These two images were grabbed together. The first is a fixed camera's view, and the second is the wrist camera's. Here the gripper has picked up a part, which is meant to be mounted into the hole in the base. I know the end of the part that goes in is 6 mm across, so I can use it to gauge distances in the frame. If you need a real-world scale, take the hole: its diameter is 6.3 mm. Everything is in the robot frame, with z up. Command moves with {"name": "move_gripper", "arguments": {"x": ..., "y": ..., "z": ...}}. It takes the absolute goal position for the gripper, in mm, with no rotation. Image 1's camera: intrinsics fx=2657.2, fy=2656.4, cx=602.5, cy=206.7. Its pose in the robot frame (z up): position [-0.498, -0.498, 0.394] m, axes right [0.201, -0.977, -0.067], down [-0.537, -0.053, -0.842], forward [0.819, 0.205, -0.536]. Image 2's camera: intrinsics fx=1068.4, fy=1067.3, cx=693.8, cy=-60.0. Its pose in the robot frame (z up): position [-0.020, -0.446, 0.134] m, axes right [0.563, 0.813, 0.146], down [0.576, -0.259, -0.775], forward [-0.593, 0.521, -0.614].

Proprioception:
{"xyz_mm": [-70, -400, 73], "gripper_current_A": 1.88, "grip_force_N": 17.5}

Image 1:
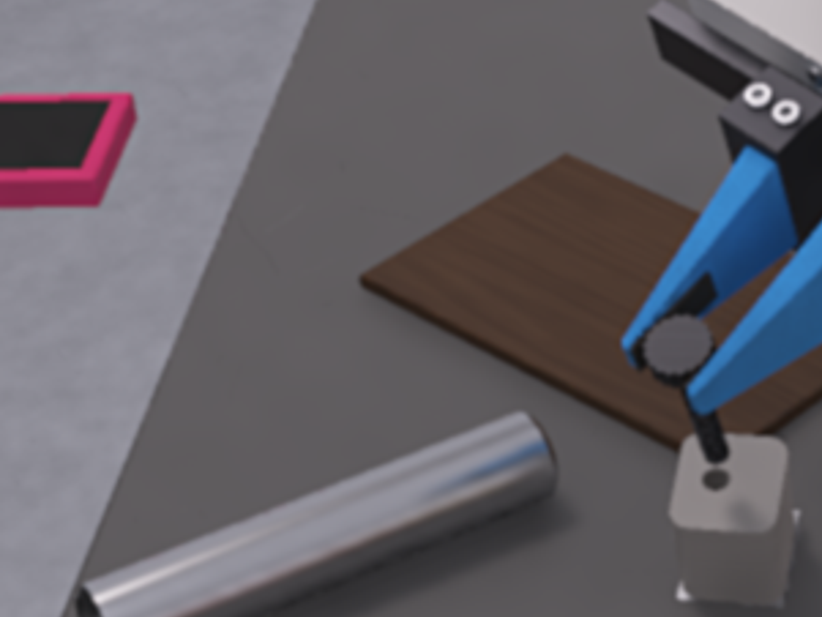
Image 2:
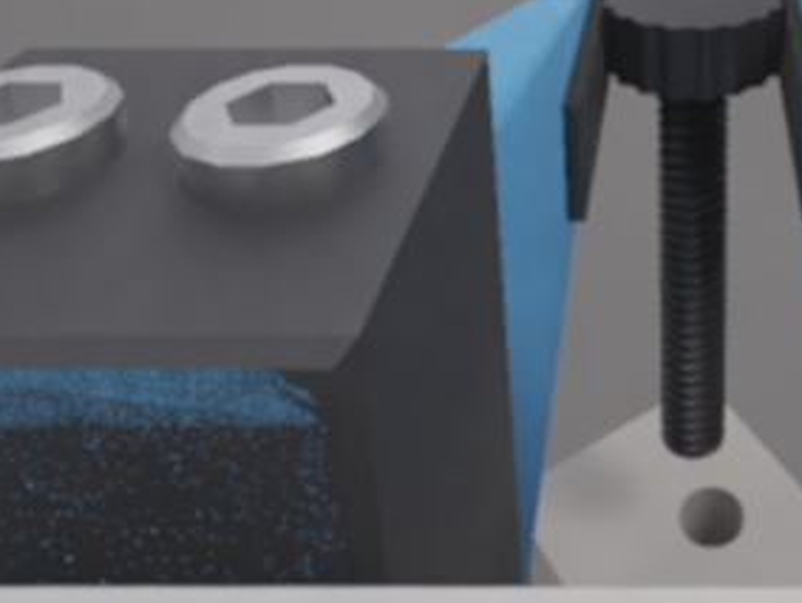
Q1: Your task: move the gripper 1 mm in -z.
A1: {"name": "move_gripper", "arguments": {"x": -70, "y": -400, "z": 72}}
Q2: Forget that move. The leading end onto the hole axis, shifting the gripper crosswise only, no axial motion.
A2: {"name": "move_gripper", "arguments": {"x": -69, "y": -399, "z": 73}}
